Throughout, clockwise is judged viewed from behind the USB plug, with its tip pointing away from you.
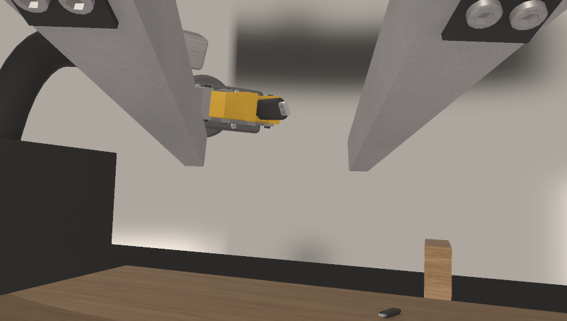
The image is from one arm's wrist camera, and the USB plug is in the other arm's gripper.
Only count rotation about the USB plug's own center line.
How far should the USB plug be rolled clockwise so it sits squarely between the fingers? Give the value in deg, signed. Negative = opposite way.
-25.5
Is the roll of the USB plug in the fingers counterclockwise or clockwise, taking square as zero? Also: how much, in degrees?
Clockwise, 25.5 degrees
